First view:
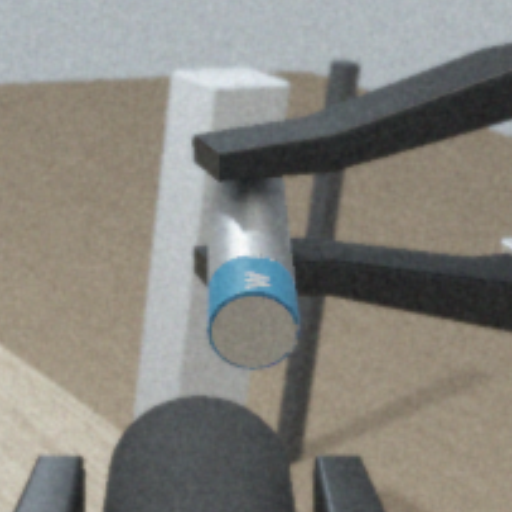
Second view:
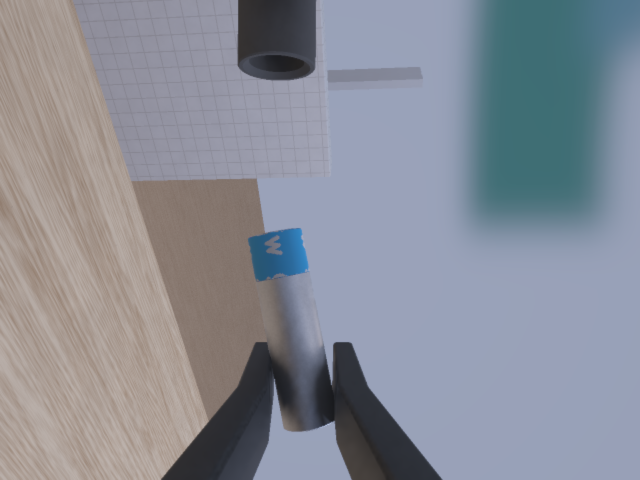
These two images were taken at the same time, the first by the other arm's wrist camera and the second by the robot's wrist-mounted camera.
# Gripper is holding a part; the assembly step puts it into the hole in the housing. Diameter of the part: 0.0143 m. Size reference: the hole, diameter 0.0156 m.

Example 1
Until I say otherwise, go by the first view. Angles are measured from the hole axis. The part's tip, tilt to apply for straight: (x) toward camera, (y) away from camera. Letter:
x
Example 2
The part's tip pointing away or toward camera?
away
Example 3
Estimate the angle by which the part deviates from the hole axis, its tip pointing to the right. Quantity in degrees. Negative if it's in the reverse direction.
-1
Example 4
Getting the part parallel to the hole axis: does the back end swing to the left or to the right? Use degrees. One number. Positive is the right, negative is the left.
-1
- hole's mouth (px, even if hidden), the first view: [199, 478]
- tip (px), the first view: [253, 332]
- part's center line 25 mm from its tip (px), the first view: [249, 252]
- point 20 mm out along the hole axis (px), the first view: [199, 407]
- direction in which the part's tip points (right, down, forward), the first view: [-0.01, 0.45, -0.89]
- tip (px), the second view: [274, 232]
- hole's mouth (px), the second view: [276, 68]
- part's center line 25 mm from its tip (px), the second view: [292, 326]
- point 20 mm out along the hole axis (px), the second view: [275, 138]
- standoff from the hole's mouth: 46.7 mm
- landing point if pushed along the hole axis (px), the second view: [276, 56]
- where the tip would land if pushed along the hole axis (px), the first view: [269, 476]
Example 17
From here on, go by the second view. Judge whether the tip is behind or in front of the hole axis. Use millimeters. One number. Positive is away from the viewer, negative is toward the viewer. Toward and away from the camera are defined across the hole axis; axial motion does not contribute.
-8.4
